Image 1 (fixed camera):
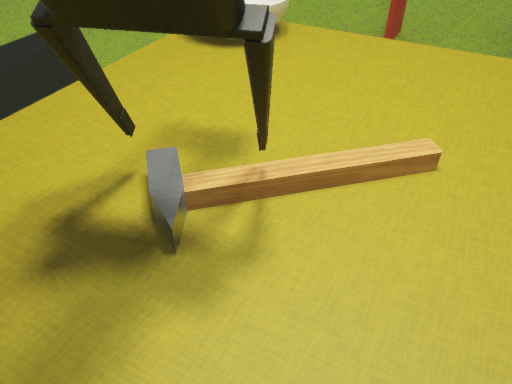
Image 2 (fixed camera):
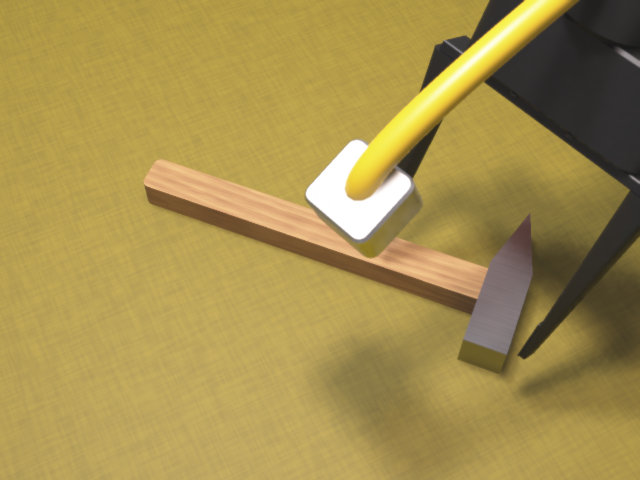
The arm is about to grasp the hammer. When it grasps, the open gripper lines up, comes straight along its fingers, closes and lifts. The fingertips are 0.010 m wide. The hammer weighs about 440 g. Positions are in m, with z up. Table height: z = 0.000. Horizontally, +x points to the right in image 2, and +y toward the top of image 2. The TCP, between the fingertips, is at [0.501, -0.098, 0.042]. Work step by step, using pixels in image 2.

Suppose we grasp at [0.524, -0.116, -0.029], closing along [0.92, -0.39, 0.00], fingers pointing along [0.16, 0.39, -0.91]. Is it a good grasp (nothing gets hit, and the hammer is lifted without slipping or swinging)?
Open fingertips: [396, 343] and [560, 405]
Their height above the table: -0.029 m
Way in: a finger hits the table at [388, 346].
Answer: No.
